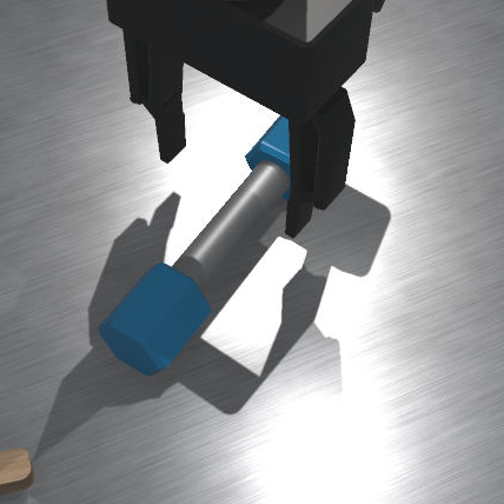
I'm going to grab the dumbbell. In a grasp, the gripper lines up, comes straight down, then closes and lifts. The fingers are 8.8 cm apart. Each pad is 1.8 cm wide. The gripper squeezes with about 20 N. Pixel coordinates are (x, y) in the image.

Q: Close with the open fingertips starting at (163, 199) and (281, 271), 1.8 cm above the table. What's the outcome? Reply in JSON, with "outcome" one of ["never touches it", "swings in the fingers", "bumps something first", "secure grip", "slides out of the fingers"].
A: {"outcome": "secure grip"}
